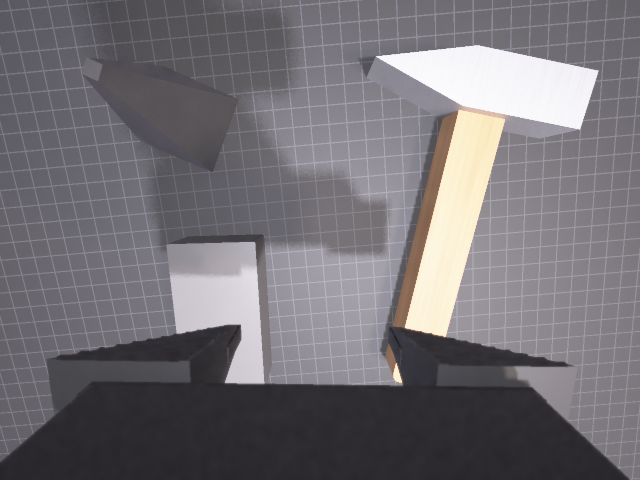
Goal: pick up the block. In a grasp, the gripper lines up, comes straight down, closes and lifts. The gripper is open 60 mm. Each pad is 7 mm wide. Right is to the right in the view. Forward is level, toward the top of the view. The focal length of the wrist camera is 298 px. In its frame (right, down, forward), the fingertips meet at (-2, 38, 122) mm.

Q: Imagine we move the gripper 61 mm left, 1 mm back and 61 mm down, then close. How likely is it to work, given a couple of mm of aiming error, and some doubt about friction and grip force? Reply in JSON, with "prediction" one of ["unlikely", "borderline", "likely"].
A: {"prediction": "borderline"}
